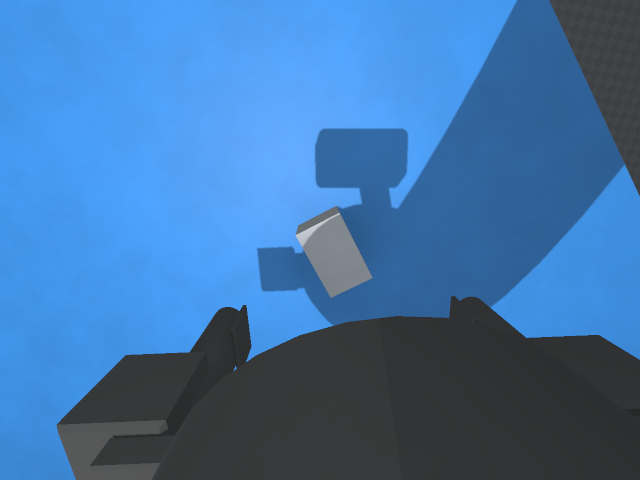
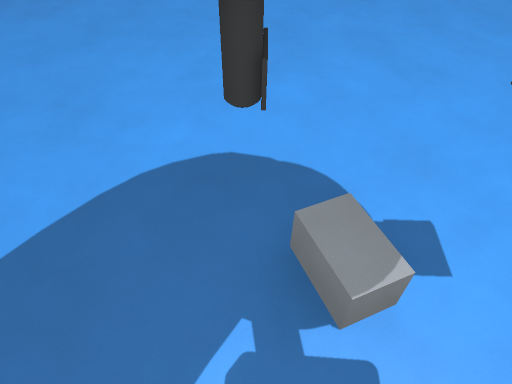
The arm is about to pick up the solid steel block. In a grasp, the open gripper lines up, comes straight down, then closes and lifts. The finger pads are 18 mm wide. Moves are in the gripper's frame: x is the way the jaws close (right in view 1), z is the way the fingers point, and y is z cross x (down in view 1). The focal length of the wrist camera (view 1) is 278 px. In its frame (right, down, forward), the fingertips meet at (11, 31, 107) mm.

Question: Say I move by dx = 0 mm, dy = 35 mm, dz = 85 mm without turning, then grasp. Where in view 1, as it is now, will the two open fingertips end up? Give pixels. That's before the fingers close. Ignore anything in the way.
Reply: (281, 302) and (389, 297)

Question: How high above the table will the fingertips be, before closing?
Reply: 14 mm

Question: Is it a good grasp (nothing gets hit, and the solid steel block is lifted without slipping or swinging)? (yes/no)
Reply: no

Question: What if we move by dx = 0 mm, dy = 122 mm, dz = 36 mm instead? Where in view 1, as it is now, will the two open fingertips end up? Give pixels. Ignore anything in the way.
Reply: (283, 464) and (406, 458)

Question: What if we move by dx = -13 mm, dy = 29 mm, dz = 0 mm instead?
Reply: (225, 389) and (411, 381)

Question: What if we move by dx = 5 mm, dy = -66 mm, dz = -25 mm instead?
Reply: (215, 135) and (544, 122)

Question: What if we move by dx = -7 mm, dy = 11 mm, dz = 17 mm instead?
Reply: (244, 326) and (413, 319)
